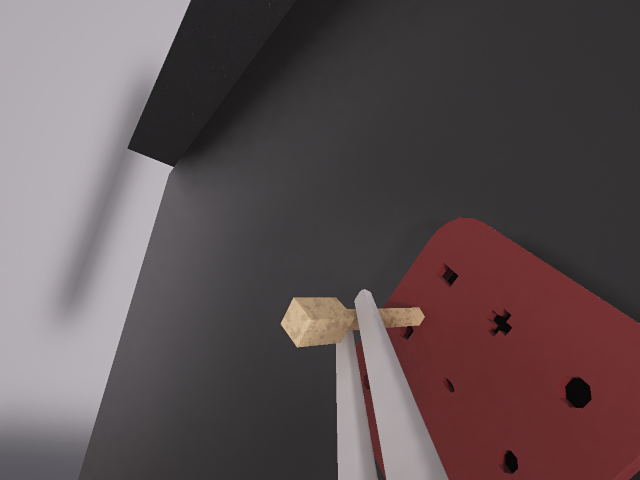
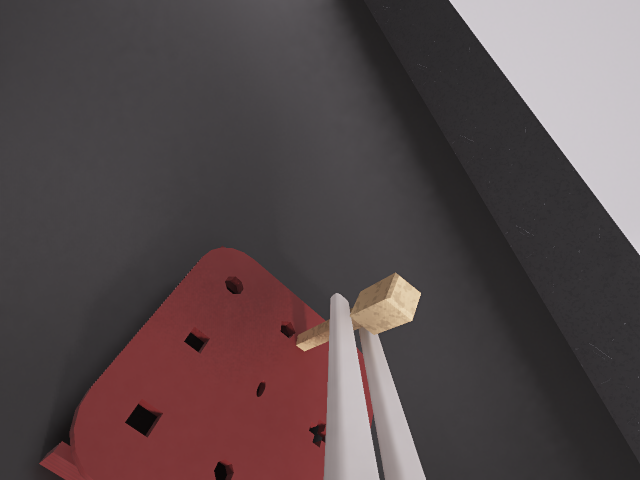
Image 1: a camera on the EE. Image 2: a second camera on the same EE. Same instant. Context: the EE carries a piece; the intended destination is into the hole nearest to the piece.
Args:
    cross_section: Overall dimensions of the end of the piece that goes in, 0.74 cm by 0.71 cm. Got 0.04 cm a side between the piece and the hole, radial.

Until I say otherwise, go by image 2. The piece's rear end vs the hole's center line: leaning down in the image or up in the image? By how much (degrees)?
Down, 2°
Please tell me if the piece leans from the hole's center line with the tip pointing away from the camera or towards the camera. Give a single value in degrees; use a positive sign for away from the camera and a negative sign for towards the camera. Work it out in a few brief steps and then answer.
Tip at (302, 342)
50 mm back along its center line: (370, 311)
If it were straight, that would be at (388, 292)
The difference has a component of 20.2 px towards the camera
At about 1.52 px/mm, that's 20.2 / 1.52 = 13.3 mm
Its rear end leans asin(13.3 / 50) = 15° that way, so its tip points away from the camera
Answer: +15
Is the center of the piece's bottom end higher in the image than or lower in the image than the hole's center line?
Lower
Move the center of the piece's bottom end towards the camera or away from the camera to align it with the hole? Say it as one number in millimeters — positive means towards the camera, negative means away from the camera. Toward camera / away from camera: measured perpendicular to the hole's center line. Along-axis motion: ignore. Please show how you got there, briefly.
Image 2: tip at (302, 342), hole at (287, 329)
Image 1: tip at (417, 316), hole at (406, 330)
Let g be the gap along the axis, d the offset away from image 2's camera, and s the offset downward in image 2
s ≈ 8.3 mm
In image 2 it looks 2.6 mm out along the axis: 0.7 g + 0.71 d - 0.02 s = 2.6
In image 1 it looks -7.0 mm across the axis (down is positive): -0.84 d - 0.54 s = -7.0
Solving: g = 0.9 mm, d = 3.0 mm
Answer: +3.0
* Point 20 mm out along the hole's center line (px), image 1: (372, 321)
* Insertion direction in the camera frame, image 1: [0.81, 0.30, 0.50]
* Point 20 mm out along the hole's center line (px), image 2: (317, 310)
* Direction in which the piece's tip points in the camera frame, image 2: [-0.49, 0.40, 0.78]
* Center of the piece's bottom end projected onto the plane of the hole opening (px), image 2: (301, 343)
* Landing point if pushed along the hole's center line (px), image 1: (419, 316)
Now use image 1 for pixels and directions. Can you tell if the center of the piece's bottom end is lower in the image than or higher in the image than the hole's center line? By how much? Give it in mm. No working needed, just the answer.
Higher, 7.1 mm
